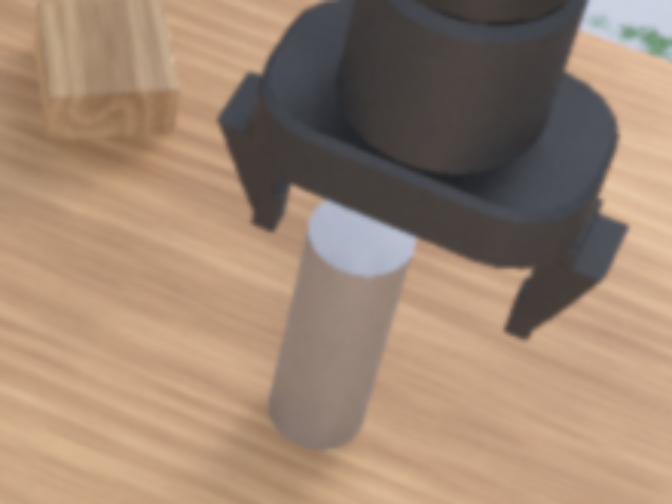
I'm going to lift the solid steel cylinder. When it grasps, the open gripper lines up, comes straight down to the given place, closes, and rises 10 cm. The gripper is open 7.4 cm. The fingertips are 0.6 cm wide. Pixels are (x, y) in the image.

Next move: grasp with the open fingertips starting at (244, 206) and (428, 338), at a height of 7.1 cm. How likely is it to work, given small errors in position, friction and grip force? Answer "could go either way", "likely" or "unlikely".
likely
